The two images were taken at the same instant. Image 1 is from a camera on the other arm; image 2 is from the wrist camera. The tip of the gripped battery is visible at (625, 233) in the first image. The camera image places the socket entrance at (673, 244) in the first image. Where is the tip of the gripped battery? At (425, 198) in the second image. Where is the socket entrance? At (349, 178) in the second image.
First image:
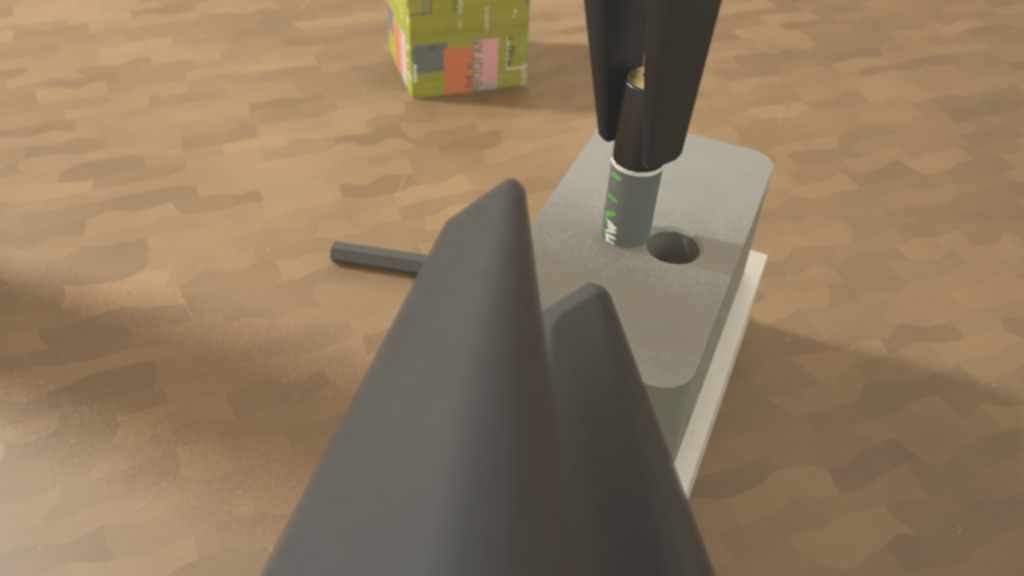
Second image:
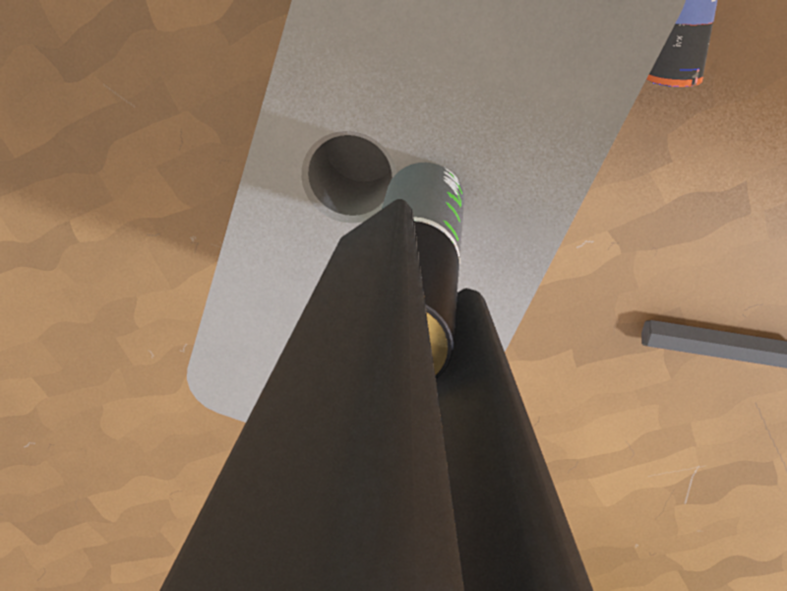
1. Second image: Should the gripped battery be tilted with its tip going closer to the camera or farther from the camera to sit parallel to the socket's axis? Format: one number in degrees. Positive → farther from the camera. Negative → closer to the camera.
+1
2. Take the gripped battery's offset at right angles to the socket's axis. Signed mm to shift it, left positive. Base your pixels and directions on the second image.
14.4 mm
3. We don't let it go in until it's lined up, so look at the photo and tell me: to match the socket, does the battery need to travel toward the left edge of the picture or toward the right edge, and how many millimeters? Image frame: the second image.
Toward the left edge, 14.4 mm
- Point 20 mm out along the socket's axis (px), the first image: (685, 188)
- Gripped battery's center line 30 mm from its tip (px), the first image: (640, 145)
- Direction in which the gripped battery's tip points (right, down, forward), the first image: [-0.06, 0.76, 0.65]
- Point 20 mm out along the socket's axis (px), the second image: (332, 221)
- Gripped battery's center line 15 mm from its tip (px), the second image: (418, 233)
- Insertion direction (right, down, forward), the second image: [0.09, -0.48, 0.88]
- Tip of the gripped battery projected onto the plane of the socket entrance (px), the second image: (425, 198)
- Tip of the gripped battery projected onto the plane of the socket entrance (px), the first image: (624, 234)
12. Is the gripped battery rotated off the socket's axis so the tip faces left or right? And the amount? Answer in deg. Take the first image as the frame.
Left, 1°
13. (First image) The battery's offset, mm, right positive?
-14.3 mm
